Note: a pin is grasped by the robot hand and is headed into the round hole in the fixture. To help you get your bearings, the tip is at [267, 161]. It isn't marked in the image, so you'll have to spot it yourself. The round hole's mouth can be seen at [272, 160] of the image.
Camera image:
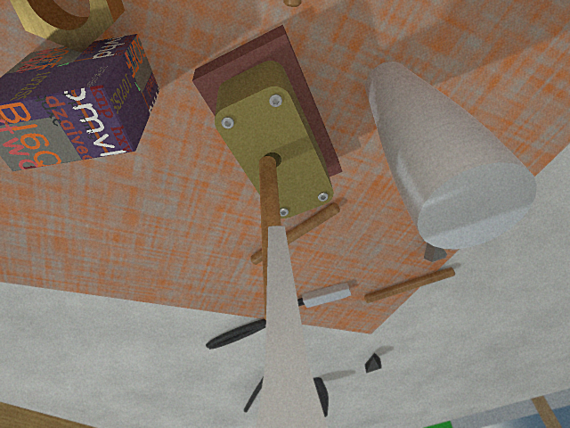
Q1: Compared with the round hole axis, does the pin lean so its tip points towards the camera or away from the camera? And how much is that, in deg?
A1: towards, 6°
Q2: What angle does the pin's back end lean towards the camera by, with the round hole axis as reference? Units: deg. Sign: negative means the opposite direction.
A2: -6
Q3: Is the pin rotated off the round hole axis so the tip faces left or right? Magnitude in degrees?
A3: right, 1°
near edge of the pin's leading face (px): [266, 156]
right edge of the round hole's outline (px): [281, 159]
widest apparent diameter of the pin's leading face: 12 px
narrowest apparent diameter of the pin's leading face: 9 px
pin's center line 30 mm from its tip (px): [270, 214]
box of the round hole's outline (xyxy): [262, 152, 281, 168]
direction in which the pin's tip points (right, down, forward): [-0.07, -0.75, 0.66]
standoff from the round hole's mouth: 0 mm
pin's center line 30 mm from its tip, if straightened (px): [271, 208]
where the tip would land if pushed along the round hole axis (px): [267, 160]
